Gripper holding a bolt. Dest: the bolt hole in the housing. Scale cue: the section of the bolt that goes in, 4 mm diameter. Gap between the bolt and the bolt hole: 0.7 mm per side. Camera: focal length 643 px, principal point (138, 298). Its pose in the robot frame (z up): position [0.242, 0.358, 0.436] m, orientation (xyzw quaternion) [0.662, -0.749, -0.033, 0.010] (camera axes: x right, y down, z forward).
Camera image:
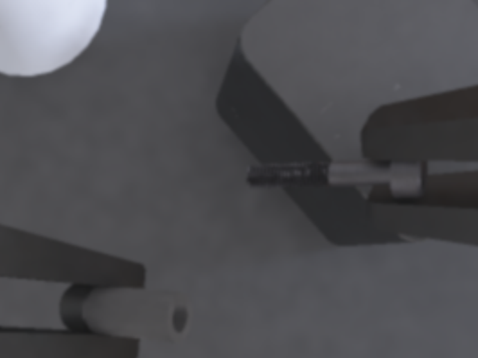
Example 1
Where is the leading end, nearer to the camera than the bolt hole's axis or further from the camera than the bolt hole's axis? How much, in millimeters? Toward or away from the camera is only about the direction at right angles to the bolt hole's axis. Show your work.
Leading end at (250, 176), bolt hole at (180, 317)
Gap along the axis ≈ 9.9 mm
Pushed straight in, it lands at (198, 178)
Its miss has a component of 12.4 px further from the camera
Scale that way ≈ 2.64 px/mm
Offset = 12.4 / 2.64 = 4.7 mm
So: Further, 4.7 mm
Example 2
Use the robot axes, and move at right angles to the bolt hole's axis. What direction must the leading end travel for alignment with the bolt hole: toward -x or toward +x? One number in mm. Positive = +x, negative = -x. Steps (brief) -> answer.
Move toward the bottom of the picture ≈ 24.6 mm, along [-0.99, 0.16, -0.02]
Move further from the camera ≈ -4.7 mm, along [-0.06, -0.50, -0.86]
x: 24.6 × -0.99 + -4.7 × -0.06 = -24.1 mm
So: -24.1
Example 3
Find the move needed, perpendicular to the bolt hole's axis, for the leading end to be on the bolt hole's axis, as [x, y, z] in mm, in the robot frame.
[-23.9, 6.2, 3.6]
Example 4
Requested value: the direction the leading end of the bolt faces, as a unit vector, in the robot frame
[0.14, 0.85, -0.51]
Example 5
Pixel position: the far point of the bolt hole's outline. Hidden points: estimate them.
(187, 316)
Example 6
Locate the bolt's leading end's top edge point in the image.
(250, 164)
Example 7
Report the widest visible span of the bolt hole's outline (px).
31 px
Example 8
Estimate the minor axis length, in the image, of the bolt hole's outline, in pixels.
15 px
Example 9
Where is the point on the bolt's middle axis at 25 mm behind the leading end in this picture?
(407, 171)
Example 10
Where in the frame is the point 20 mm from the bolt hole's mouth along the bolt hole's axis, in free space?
(291, 328)
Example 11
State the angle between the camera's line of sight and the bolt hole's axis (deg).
62°
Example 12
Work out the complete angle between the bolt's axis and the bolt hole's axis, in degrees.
0°
